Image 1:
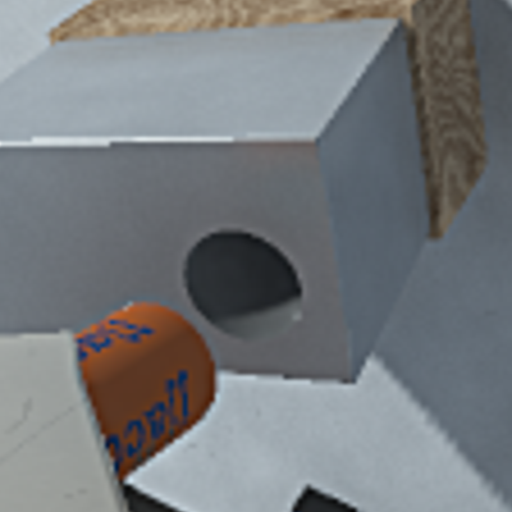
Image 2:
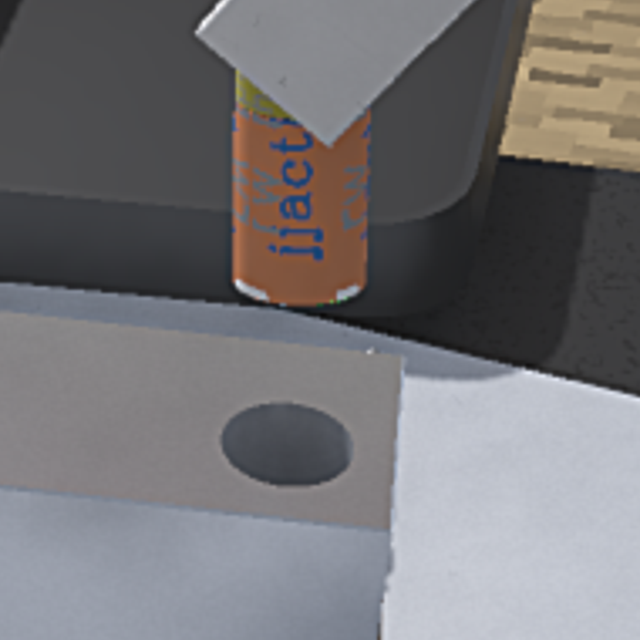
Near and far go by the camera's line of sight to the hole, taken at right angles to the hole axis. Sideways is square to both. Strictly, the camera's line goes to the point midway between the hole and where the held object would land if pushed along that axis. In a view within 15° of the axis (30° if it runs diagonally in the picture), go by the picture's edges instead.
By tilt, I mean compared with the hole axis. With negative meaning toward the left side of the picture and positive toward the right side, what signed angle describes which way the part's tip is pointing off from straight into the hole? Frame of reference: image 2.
+5°

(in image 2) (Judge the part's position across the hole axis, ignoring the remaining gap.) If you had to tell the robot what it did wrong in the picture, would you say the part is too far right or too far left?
I'd say it's too far left.

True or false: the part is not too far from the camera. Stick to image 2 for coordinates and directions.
False

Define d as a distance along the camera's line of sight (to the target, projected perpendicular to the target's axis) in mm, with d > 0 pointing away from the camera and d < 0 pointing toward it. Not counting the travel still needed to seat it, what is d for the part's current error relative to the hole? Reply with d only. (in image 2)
3

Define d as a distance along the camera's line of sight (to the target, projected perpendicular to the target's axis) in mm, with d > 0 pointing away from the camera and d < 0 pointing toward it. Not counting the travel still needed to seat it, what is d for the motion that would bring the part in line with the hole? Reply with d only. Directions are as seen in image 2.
-3

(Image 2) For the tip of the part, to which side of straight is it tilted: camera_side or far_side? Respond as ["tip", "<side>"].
["tip", "camera_side"]

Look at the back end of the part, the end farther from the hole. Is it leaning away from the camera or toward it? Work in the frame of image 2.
Away

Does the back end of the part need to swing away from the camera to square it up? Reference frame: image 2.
No
